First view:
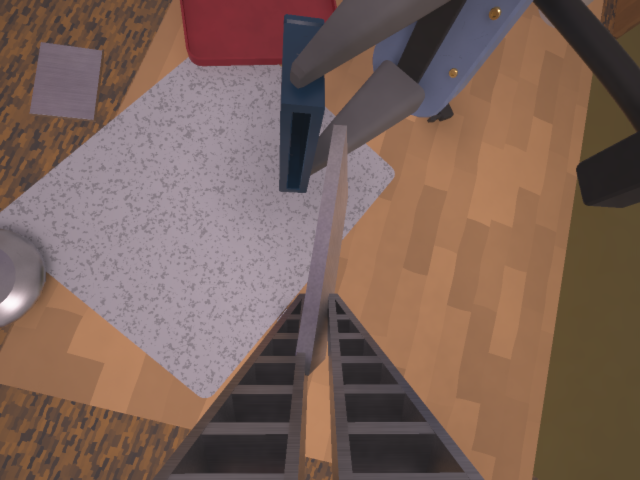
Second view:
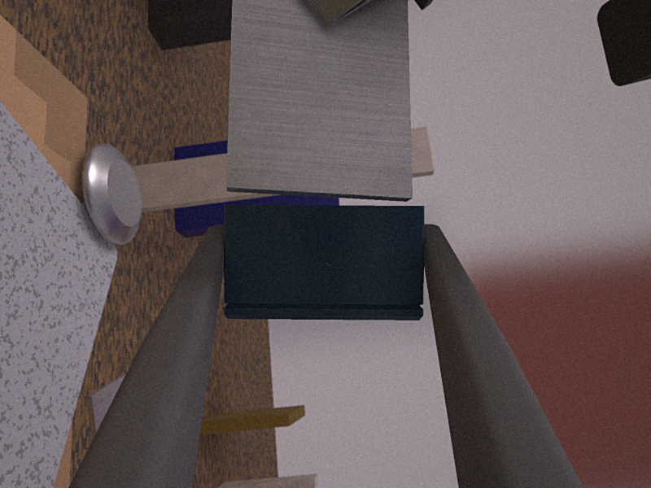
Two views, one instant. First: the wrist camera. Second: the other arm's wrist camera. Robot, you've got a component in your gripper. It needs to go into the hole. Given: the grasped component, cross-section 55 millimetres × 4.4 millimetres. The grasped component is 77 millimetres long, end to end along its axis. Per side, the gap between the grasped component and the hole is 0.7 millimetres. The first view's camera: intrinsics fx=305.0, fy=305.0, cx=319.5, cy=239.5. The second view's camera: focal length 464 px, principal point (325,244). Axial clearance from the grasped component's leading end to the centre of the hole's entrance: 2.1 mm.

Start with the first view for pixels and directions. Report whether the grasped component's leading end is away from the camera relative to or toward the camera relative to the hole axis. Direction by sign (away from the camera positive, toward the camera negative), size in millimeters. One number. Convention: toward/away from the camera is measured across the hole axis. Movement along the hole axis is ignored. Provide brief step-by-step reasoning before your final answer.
The first view: leading end at (342,168), hole at (296,159)
The second view: leading end at (322,195), hole at (324,206)
Let g be the gap along the axis, d the offset away from the first view's camera, and s the offset to the right in the first view
s ≈ 18.7 mm
In the first view it looks 2.6 mm out along the axis: 0.87 g + 0.5 d - 0.04 s = 2.6
In the second view it looks -0.7 mm across the axis (right is positive): -0.99 d + 0.12 s = -0.7
Solving: g = 2.1 mm, d = 3.0 mm
Answer: 3.0

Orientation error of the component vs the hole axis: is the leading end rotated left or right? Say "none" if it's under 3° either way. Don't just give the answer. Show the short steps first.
Leading end at (342,168)
50 mm back along its center line: (324,287)
If it were straight, that would be at (345,289)
The difference has a component of 20.8 px left
At about 2.71 px/mm, that's 20.8 / 2.71 = 7.7 mm
Its rear end leans asin(7.7 / 50) = 9° that way, so its leading end points right
Answer: Right

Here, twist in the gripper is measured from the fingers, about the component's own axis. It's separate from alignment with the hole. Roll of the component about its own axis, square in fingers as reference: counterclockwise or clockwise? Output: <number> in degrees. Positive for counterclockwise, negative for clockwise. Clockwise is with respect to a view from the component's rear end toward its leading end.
6

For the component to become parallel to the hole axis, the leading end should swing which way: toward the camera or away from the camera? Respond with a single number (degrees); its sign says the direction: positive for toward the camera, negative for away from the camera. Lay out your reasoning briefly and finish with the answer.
If it were straight, the component would be seen about 61° from end-on
It's seen about 60° from end-on
Its rear end leans 61 - 60 = 1° toward the camera, so its leading end points away from the camera
Answer: 1

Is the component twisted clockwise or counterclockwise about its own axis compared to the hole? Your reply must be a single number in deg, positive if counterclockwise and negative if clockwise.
13

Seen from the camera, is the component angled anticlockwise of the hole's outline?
Yes
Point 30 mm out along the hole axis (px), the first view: (295,230)
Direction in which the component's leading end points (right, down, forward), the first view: [0.15, -0.95, 0.28]
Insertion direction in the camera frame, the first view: [0.00, -0.96, 0.27]
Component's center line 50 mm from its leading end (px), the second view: (322,37)
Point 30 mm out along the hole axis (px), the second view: (324,116)
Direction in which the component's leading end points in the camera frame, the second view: [0.00, 0.99, -0.14]
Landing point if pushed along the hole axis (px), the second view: (321,202)
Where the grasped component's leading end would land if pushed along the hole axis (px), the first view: (342,163)

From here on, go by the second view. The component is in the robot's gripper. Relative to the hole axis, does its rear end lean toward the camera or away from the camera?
Away
